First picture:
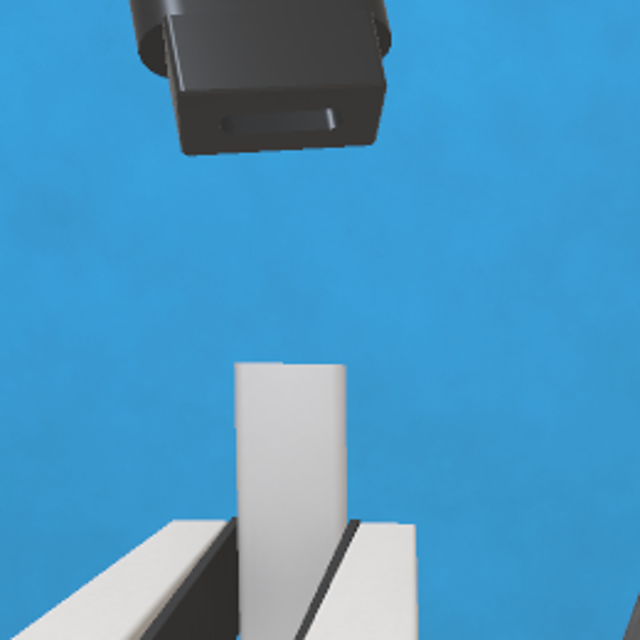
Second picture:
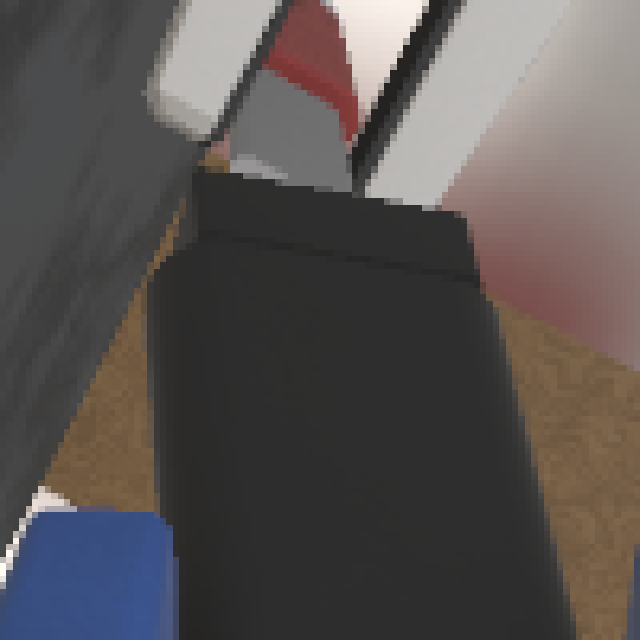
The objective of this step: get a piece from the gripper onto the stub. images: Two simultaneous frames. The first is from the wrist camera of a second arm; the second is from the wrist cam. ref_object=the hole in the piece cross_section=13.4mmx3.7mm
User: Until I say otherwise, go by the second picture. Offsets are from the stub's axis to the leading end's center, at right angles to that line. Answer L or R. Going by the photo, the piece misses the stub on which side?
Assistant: R
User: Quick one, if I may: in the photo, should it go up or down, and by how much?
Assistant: Down, 1.5 mm
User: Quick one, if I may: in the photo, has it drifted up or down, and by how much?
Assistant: Up, 1.5 mm
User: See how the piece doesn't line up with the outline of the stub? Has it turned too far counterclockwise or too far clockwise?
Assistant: counterclockwise
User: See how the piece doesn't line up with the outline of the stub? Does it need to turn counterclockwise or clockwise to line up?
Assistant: clockwise
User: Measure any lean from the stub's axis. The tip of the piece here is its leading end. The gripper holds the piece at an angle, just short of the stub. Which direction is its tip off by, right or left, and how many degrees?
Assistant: Left, 4 degrees
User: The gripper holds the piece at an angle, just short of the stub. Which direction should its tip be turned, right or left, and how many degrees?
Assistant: Right, 4 degrees
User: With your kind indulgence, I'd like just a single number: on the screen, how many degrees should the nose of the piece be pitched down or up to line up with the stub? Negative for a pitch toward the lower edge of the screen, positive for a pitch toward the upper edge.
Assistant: -20°
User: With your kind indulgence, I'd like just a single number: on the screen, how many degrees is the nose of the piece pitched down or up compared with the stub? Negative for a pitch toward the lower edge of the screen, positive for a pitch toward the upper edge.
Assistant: +20°
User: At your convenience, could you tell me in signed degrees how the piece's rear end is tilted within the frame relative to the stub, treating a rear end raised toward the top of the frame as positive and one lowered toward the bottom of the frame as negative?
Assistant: -20°
